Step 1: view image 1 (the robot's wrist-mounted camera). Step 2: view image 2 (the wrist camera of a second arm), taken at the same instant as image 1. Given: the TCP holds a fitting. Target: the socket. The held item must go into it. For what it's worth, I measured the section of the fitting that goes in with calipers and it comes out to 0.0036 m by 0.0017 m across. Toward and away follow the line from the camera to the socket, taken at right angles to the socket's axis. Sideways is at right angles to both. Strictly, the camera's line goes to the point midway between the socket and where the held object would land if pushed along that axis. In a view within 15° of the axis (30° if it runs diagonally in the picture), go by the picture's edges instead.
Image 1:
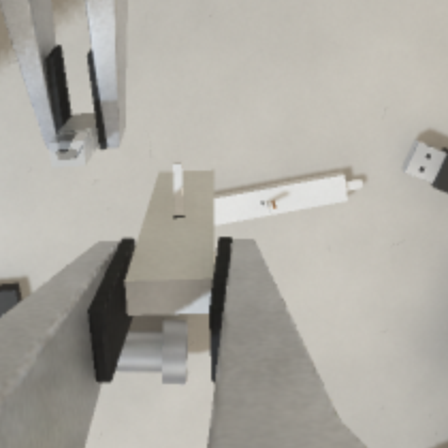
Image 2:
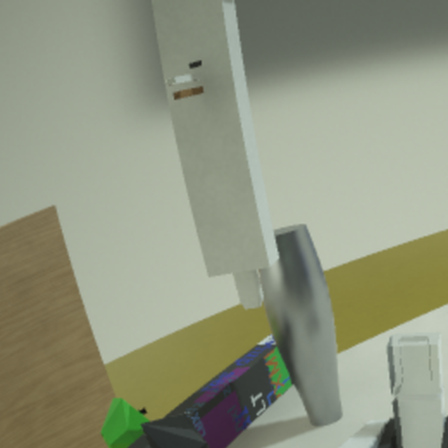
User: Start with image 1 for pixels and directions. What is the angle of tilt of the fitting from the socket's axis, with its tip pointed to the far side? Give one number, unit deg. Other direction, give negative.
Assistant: 6

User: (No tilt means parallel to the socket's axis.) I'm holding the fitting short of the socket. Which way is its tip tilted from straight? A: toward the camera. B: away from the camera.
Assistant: B

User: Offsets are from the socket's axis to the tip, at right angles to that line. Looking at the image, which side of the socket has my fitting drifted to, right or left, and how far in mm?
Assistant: Right, 22.6 mm

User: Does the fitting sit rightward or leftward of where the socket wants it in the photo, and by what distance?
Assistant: Rightward, 22.6 mm

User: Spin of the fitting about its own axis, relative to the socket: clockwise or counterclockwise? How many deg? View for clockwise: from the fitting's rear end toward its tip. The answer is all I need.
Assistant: clockwise, 2°
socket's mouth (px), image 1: x=66, y=154
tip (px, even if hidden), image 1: x=188, y=174
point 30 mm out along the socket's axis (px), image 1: x=25, y=210
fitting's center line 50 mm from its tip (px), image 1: x=175, y=263
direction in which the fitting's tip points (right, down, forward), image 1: [-0.05, -0.38, 0.92]
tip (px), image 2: x=253, y=306
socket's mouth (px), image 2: x=413, y=339
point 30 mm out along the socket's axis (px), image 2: x=400, y=119
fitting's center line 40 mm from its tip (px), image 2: x=198, y=37
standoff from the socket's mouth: 5.3 mm
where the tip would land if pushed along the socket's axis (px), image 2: x=259, y=339
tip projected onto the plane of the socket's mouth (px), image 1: x=190, y=165

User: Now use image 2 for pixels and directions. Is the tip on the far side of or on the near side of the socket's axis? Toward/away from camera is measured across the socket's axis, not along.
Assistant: far side

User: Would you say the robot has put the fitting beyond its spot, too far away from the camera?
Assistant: Yes
